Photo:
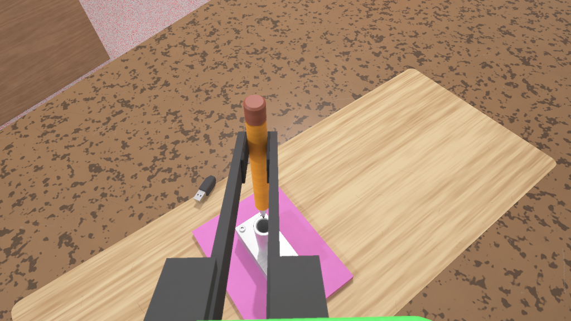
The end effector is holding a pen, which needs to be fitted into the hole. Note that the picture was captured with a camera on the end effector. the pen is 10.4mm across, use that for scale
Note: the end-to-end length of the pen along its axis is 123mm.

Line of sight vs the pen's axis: 25°
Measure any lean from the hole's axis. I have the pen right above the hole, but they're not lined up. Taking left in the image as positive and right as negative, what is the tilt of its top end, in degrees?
-3°
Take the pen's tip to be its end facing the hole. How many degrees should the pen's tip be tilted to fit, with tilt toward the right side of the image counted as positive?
3°
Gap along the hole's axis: 12.7 mm
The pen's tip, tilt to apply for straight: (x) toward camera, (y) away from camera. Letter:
x
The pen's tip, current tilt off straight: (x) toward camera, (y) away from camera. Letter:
y
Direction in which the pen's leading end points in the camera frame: [-0.02, 0.57, 0.82]
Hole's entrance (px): (264, 225)
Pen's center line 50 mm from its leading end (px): (260, 183)
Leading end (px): (263, 217)
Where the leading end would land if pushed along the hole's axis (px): (264, 225)
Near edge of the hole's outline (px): (265, 232)
